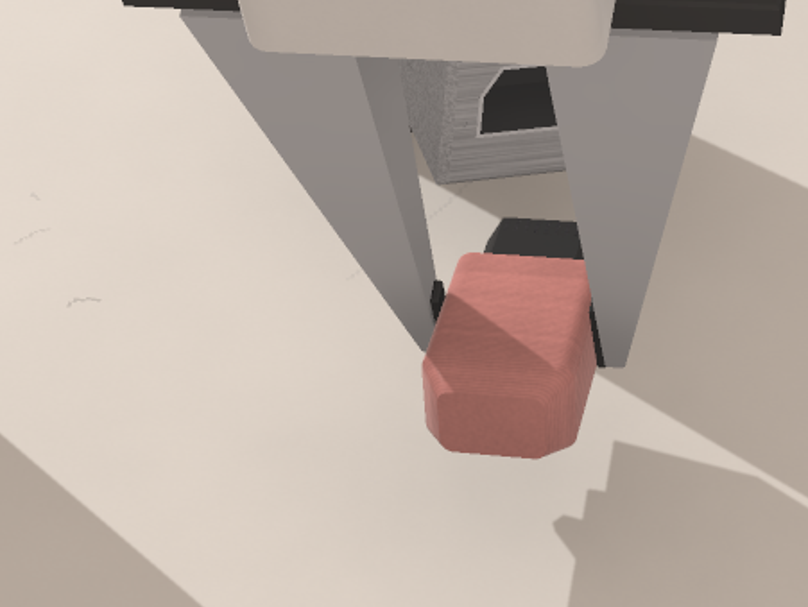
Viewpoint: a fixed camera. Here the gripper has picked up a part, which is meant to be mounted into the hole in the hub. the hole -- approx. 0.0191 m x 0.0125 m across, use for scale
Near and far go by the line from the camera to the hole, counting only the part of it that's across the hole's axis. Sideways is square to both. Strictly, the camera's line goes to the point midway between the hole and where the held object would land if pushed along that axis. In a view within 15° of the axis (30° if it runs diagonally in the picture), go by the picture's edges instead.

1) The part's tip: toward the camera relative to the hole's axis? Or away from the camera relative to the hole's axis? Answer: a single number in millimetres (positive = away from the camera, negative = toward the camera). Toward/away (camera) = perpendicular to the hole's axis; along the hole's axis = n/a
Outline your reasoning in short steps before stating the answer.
Tip at (546, 250), hole at (539, 97)
Gap along the axis ≈ 24.6 mm
Pushed straight in, it lands at (502, 160)
Its miss has a component of 40.2 px away from the camera
Scale that way ≈ 4.65 px/mm
Offset = 40.2 / 4.65 = 8.6 mm
So: 8.6
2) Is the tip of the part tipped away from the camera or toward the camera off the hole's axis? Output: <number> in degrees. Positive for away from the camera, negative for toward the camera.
15
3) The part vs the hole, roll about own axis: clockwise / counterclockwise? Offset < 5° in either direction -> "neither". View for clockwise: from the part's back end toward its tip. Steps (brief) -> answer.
Across its tip, its midline runs from (487, 246) to (605, 254)
Matched to the hole, that would run from (488, 240) to (605, 260)
So it's rolled about 7° counterclockwise
So: counterclockwise
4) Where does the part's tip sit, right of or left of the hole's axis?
left
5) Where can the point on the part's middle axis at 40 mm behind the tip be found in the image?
(499, 400)
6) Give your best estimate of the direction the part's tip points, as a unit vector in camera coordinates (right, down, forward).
[0.28, -0.56, 0.78]
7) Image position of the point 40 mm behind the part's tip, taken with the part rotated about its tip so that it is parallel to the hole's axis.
(624, 413)
